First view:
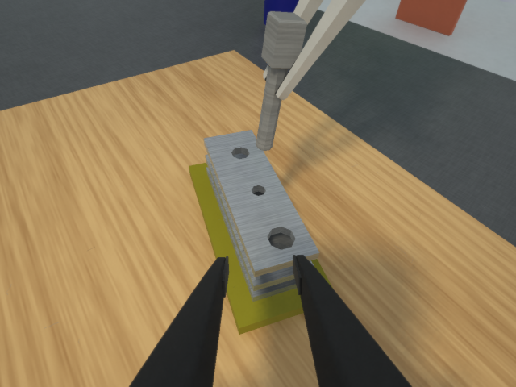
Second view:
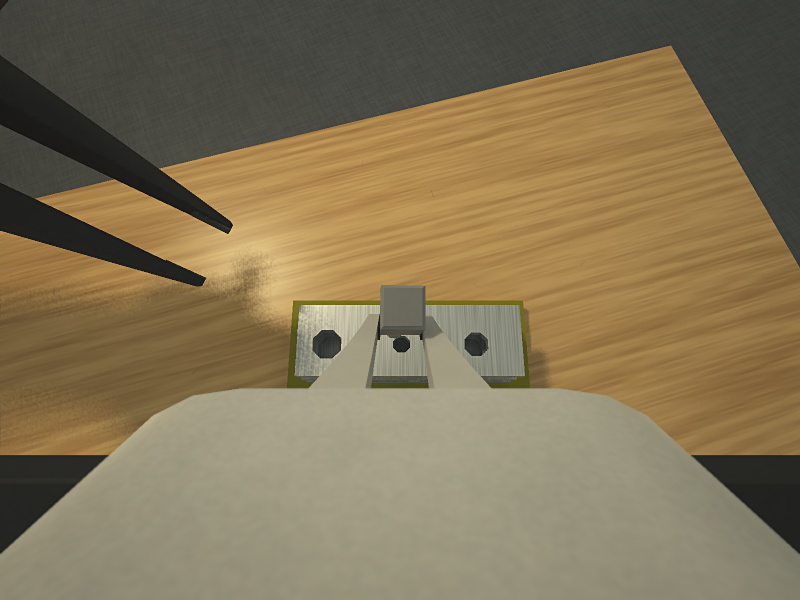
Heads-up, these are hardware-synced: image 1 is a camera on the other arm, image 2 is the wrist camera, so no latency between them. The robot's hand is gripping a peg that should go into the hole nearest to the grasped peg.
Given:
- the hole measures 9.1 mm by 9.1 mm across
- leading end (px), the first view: (263,146)
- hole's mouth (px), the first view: (258,190)
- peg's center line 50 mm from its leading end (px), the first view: (279,58)
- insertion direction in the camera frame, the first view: [-0.04, 0.68, 0.73]
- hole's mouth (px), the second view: (401,344)
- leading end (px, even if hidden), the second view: (394,328)
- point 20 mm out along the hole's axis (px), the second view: (401,336)
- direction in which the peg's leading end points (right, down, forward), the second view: [-0.05, 0.16, 0.99]
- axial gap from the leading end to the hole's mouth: 39.6 mm
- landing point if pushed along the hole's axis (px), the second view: (395,344)
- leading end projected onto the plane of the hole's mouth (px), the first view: (260,194)
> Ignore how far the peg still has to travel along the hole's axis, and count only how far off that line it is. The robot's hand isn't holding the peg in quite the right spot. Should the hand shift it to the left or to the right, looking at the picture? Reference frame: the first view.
It should shift it to the left.
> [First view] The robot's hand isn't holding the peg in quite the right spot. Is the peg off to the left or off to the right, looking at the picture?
It's off to the right.
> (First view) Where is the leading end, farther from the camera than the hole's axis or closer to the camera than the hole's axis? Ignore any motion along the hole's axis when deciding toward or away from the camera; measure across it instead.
closer
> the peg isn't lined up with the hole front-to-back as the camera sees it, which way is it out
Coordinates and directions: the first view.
forward, toward the camera
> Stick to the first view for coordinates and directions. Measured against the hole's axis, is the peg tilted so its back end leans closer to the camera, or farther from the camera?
farther
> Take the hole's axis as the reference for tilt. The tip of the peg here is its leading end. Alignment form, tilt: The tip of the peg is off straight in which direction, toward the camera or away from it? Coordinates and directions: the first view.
The tip is off straight by 6° toward the camera.
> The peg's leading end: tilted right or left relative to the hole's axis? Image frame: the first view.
left
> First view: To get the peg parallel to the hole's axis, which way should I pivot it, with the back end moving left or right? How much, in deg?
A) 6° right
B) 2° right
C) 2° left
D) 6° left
D
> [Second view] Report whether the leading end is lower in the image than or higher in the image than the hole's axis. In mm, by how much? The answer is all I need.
lower, 0.2 mm
